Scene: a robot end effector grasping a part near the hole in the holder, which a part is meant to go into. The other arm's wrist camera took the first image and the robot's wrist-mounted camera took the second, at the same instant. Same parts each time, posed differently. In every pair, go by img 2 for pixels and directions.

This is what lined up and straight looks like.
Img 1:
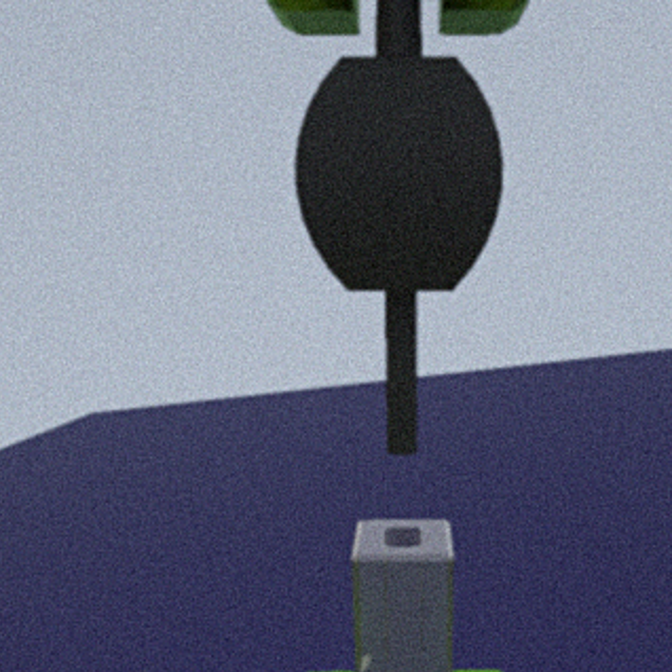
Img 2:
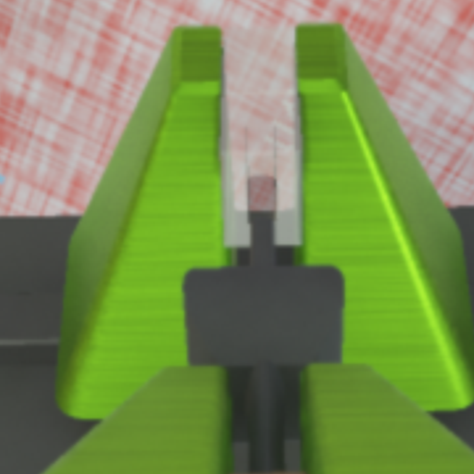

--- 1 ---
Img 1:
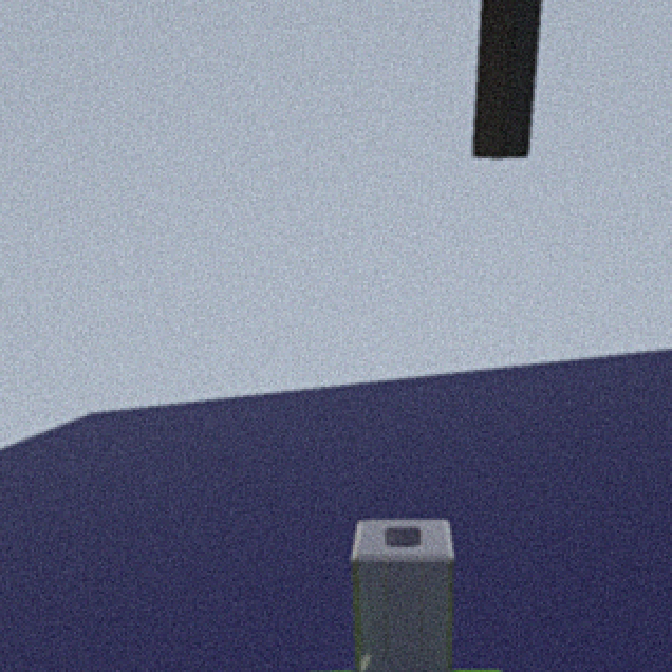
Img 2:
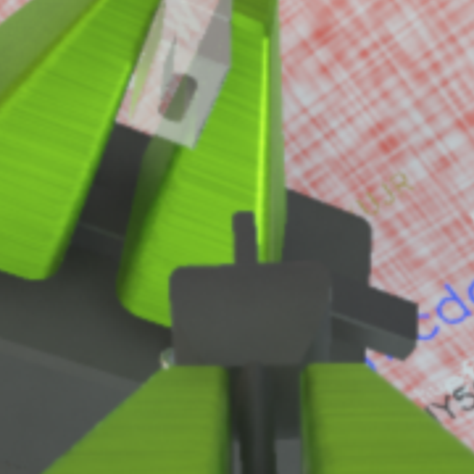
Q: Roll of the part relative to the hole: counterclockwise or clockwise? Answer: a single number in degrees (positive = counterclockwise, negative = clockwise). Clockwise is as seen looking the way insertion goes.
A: 25
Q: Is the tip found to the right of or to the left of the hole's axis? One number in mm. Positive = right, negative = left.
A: 8.2
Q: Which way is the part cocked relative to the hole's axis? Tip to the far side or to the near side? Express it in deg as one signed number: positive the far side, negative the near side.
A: -1
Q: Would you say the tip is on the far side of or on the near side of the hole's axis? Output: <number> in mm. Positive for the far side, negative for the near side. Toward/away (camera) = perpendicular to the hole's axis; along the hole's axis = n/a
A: 0.1
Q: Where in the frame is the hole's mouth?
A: (177, 97)
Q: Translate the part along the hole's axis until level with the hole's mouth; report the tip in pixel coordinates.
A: (245, 103)
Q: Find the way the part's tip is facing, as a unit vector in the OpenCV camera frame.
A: [-0.06, -0.71, 0.70]

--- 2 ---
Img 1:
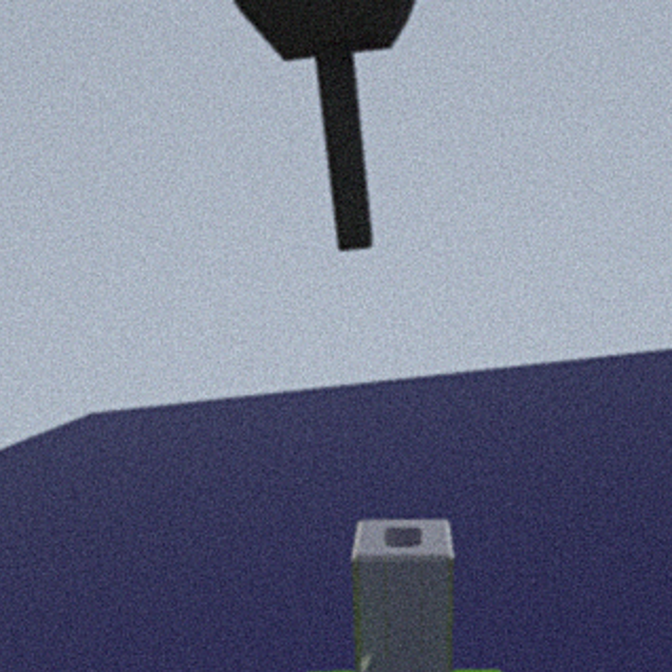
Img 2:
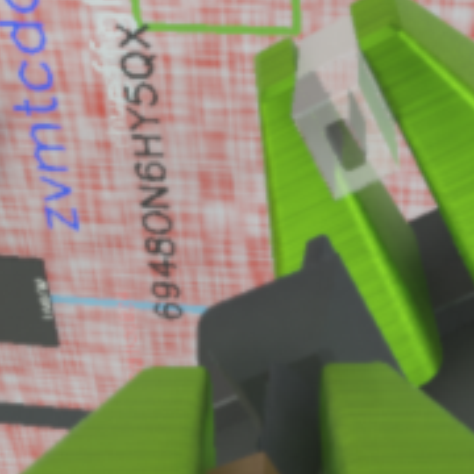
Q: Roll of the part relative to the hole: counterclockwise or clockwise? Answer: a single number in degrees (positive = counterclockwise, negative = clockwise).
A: 0
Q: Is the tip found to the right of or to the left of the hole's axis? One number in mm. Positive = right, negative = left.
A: -1.8
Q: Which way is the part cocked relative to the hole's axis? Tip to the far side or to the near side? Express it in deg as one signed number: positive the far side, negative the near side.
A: -4
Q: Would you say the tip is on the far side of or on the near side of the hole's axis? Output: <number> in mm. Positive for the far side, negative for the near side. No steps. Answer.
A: 3.7
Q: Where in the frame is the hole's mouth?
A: (345, 145)
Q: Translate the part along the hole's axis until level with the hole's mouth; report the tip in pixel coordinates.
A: (329, 174)
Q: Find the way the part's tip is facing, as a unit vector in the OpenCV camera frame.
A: [0.12, -0.63, 0.77]

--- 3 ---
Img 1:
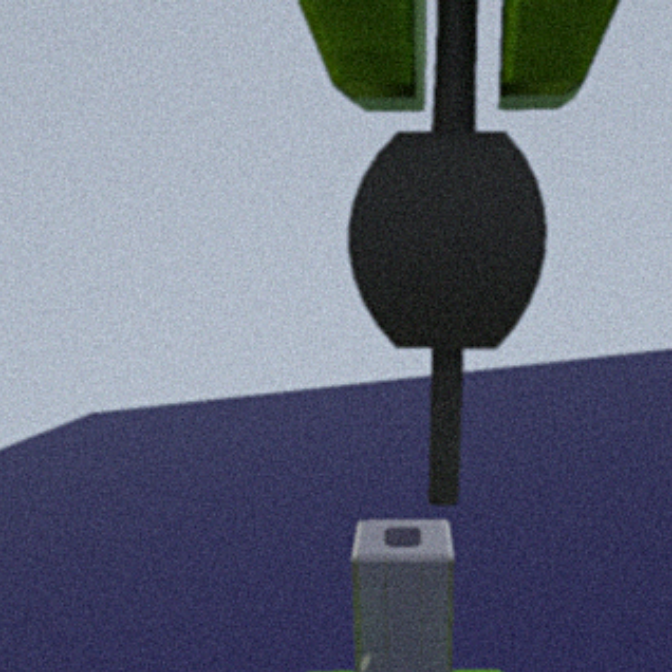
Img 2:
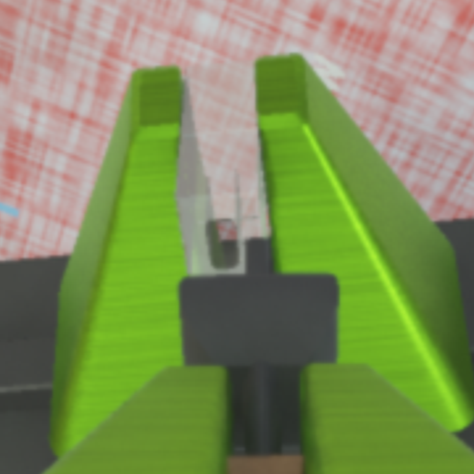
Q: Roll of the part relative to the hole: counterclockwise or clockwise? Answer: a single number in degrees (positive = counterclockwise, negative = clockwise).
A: -4
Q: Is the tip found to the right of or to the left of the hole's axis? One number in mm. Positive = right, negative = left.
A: 3.6
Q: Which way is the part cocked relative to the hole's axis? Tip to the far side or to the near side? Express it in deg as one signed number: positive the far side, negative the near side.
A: 5
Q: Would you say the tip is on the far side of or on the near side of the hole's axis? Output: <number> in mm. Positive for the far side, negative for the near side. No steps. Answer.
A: -0.2
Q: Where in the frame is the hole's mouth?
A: (222, 244)
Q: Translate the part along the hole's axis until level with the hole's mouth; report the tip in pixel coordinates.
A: (256, 243)
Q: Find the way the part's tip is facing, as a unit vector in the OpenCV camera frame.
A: [-0.04, -0.63, 0.78]

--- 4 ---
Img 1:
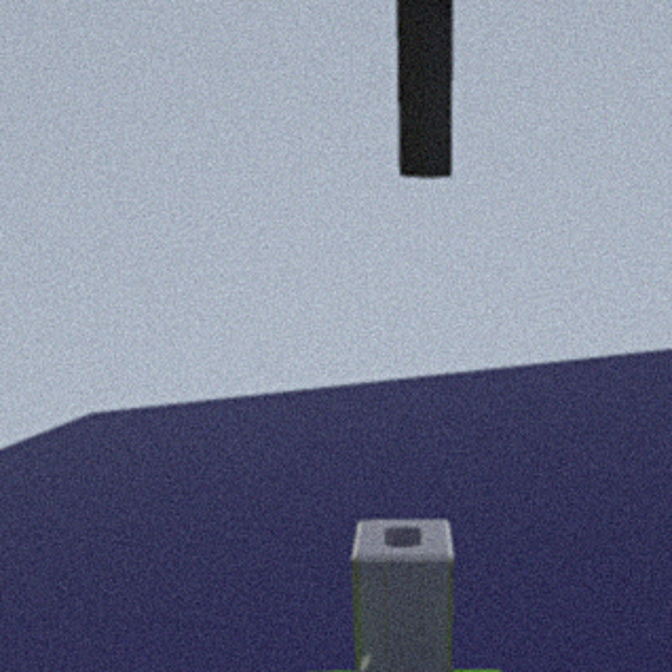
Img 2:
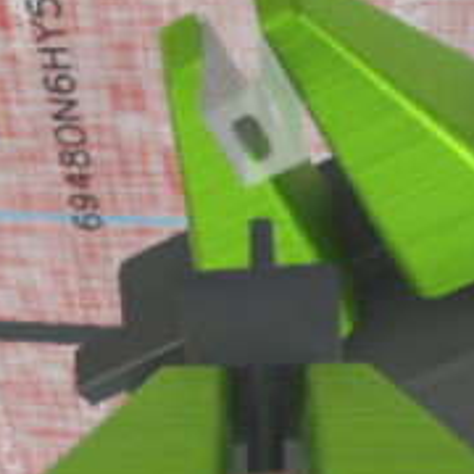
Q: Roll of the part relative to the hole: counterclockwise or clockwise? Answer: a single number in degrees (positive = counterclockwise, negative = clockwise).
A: -24
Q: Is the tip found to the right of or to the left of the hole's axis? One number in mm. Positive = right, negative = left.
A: 0.8
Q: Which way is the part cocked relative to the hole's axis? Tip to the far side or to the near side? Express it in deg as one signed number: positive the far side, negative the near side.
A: 0
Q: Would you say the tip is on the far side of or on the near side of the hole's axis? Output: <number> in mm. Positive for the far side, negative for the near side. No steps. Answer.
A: -2.9
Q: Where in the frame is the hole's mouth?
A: (252, 139)
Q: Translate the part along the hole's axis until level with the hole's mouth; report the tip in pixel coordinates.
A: (258, 117)
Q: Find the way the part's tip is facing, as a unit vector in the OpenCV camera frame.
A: [-0.03, -0.69, 0.72]

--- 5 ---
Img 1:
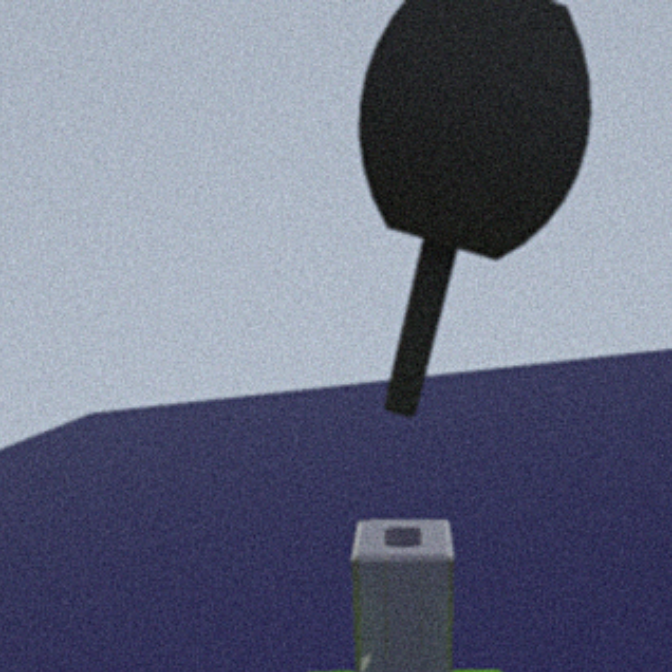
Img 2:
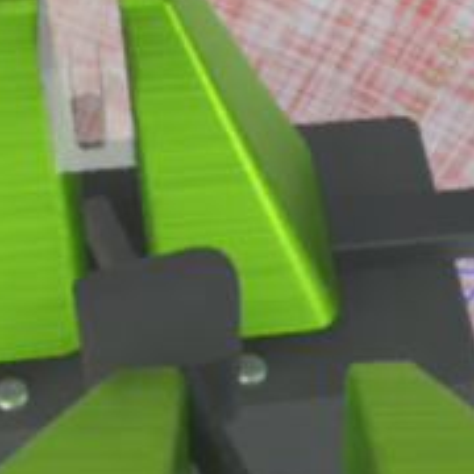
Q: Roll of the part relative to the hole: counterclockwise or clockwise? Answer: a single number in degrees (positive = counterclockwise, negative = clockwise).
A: 0
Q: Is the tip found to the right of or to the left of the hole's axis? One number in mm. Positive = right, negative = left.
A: 0.2
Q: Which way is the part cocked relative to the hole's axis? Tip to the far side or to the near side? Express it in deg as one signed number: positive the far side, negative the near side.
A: -5
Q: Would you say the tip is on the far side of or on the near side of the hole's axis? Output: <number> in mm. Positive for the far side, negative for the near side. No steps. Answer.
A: 4.0
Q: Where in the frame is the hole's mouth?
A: (89, 122)
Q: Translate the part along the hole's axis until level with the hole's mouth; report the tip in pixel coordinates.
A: (92, 156)
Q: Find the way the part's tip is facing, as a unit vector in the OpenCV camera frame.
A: [-0.39, -0.73, 0.56]
